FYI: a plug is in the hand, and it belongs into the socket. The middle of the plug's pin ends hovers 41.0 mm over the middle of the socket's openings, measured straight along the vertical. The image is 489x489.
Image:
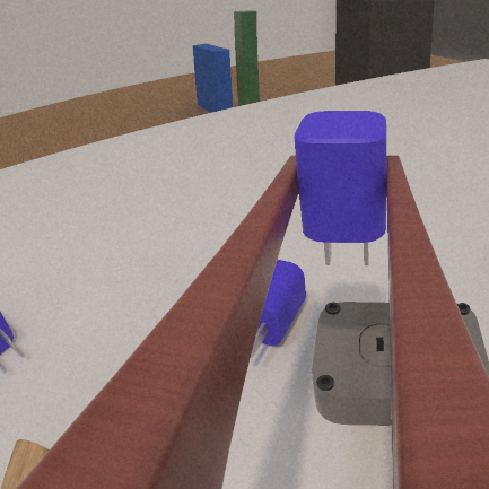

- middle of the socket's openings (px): (396, 344)
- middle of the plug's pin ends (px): (347, 260)
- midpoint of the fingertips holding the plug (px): (344, 165)
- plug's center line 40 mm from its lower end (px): (342, 150)
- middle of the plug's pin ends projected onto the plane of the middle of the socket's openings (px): (348, 341)
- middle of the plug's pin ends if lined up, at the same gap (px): (403, 263)
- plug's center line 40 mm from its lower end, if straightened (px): (347, 150)

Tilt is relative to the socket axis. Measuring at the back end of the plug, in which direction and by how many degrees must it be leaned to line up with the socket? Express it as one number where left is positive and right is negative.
-2°

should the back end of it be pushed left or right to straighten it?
right

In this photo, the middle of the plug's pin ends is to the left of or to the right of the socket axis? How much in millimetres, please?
left, 19 mm

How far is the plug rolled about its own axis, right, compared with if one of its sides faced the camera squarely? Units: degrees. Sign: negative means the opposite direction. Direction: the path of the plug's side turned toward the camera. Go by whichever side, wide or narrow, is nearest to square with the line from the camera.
-5
